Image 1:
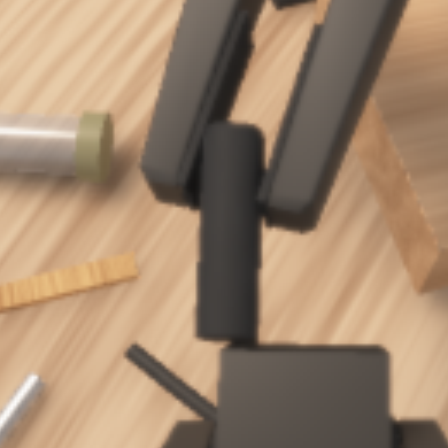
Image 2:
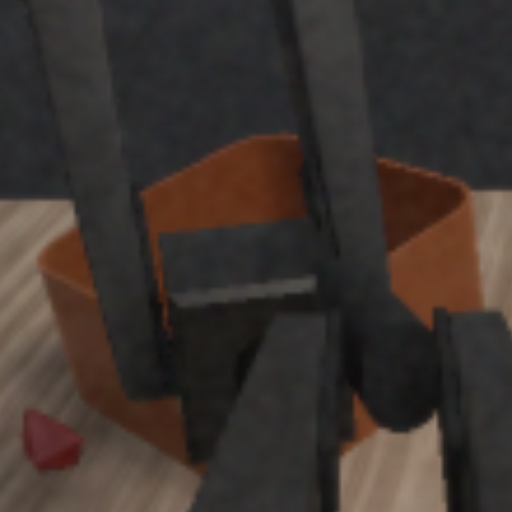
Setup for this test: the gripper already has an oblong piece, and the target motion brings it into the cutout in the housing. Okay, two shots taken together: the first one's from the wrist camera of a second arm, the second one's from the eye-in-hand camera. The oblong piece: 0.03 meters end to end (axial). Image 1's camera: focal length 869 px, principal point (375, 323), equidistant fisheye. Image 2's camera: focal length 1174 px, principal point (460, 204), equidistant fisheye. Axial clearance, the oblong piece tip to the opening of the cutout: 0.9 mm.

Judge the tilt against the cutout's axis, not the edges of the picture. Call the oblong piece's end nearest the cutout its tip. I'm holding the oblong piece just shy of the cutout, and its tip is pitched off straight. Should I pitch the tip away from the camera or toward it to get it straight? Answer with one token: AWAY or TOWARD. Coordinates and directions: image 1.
TOWARD
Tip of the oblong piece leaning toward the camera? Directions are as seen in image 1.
No
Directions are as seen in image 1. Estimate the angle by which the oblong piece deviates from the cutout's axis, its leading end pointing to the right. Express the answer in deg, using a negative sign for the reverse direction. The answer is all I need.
1
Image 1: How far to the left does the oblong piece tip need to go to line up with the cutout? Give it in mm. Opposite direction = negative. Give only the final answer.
-12
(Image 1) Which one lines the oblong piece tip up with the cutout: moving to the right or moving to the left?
Right
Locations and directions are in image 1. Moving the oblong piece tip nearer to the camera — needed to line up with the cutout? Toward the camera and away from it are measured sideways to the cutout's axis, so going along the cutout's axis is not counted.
No
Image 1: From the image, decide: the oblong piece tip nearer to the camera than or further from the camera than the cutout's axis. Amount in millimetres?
Nearer, 9 mm
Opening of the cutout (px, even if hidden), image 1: (305, 360)
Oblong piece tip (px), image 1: (227, 339)
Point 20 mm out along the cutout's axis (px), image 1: (309, 237)
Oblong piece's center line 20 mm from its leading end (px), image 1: (232, 202)
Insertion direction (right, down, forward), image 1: [-0.01, 0.97, -0.23]
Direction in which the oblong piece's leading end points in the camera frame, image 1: [-0.01, 0.99, -0.10]
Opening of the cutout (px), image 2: (272, 384)
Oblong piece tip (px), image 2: (347, 305)
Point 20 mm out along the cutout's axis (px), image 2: (297, 456)
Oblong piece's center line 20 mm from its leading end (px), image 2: (381, 349)
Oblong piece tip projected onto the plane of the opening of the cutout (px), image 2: (345, 302)
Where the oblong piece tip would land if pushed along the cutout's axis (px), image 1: (226, 345)
